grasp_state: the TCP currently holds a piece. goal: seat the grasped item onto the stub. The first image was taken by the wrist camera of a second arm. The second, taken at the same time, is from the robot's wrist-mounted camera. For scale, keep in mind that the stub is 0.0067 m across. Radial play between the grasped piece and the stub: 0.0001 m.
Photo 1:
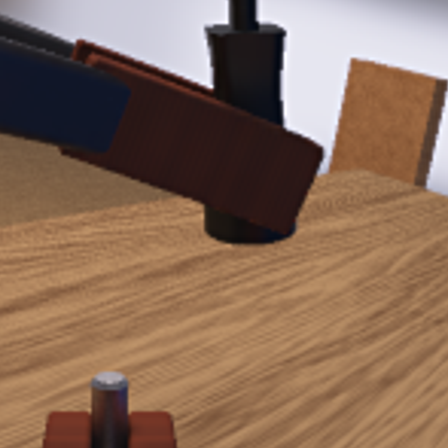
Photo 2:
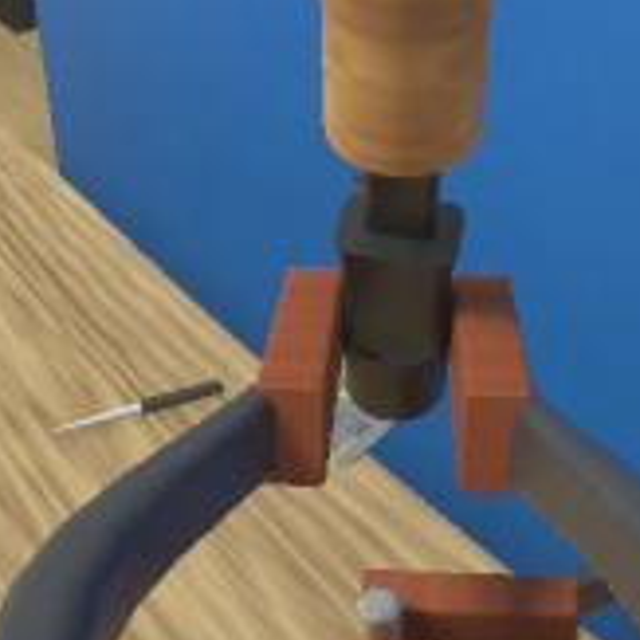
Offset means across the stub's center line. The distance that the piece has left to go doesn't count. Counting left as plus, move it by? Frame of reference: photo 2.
5.0 mm

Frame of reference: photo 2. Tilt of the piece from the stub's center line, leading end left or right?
Left

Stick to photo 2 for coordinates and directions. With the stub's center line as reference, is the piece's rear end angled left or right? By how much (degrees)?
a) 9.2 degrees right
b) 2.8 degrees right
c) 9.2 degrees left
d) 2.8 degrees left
b

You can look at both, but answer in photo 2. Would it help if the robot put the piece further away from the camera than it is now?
No

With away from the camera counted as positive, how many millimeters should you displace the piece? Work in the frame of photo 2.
-22.8 mm

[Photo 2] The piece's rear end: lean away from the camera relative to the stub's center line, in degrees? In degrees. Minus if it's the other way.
-5.3

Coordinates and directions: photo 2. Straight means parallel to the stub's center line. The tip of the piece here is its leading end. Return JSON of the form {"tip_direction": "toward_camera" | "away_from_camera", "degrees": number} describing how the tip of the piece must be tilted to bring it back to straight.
{"tip_direction": "toward_camera", "degrees": 5.3}
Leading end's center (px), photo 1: (250, 230)
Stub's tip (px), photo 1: (109, 377)
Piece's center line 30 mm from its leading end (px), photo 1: (244, 49)
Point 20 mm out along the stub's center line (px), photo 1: (109, 268)
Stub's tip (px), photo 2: (379, 601)
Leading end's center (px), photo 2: (395, 380)
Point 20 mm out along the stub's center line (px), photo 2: (372, 533)
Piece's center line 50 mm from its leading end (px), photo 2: (403, 127)
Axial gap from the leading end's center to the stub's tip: 26.8 mm
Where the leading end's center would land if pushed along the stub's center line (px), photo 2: (401, 483)
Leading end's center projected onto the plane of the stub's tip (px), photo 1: (241, 377)

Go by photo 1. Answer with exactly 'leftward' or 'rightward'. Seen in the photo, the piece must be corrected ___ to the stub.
leftward
